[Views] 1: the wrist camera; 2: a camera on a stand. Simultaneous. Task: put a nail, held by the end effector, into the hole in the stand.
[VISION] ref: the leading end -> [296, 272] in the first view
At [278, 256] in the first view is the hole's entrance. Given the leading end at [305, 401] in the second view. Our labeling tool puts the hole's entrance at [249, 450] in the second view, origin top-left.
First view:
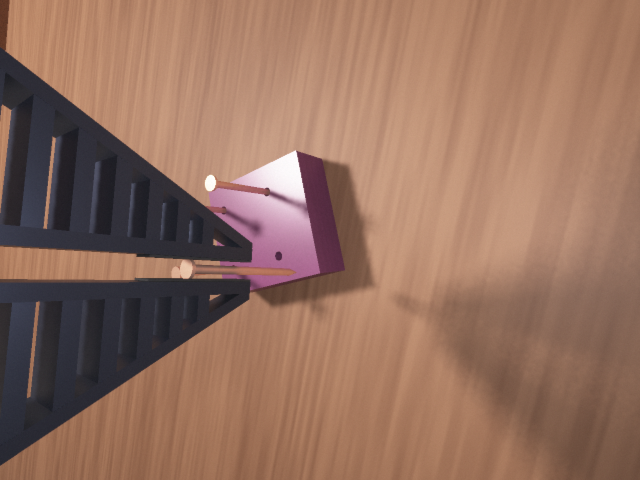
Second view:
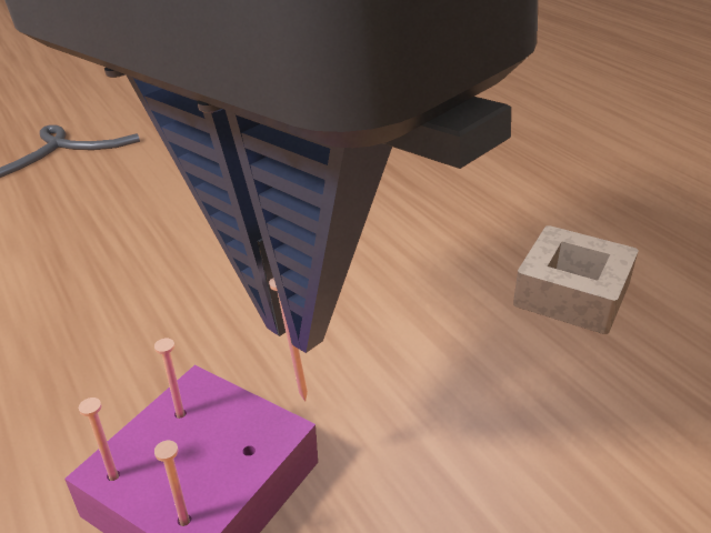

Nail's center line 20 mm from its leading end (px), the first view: [251, 270]
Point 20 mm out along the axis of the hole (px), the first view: [239, 257]
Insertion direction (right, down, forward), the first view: [0.56, 0.00, 0.83]
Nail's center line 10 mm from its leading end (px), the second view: [299, 374]
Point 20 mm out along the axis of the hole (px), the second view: [241, 400]
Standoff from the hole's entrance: 10.7 mm
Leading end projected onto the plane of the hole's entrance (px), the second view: [307, 426]
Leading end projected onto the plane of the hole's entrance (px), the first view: [314, 270]
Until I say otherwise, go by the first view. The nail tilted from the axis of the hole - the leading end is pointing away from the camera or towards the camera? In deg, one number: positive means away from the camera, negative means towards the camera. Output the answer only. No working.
-2
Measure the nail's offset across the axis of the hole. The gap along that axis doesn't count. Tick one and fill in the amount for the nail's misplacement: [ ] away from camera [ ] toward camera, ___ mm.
Toward camera, 16.7 mm
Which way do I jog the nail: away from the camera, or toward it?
away
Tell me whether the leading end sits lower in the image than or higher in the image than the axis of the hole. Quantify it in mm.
6.3 mm lower
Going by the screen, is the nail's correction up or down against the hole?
The correction is up on the screen.
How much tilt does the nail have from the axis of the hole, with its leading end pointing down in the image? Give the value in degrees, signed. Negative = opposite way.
+5
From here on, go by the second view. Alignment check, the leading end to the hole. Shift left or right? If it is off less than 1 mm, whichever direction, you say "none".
Left
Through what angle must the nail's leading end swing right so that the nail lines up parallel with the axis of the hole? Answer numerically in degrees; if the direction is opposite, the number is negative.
-5
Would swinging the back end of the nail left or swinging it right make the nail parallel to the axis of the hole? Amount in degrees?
5° right
